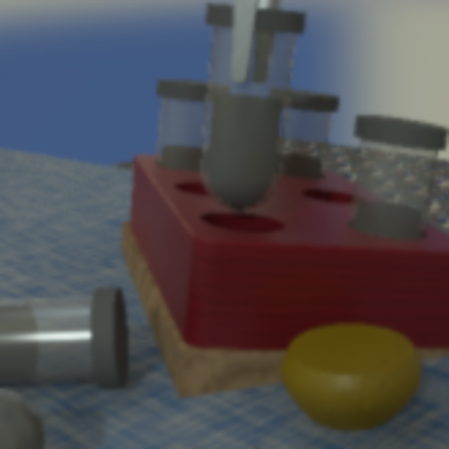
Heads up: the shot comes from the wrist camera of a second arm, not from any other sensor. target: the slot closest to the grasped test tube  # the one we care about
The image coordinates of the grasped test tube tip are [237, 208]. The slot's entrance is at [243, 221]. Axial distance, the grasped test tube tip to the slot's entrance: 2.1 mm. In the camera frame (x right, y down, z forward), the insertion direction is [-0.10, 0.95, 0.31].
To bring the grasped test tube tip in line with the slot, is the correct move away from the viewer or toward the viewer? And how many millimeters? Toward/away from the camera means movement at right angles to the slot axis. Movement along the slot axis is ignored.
Hard to tell from this view: somewhere between 21.0 mm toward and 5.0 mm toward. I'd look again from closer, or from another side.

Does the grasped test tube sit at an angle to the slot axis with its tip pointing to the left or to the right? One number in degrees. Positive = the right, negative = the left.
1

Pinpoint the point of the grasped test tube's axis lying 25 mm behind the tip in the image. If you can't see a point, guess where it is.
[244, 133]

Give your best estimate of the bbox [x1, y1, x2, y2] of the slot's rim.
[200, 211, 285, 232]

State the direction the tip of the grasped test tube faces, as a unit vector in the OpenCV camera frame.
[-0.09, 0.93, 0.35]

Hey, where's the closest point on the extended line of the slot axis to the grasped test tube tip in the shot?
[243, 215]

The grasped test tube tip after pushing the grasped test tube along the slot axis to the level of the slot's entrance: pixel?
[236, 214]
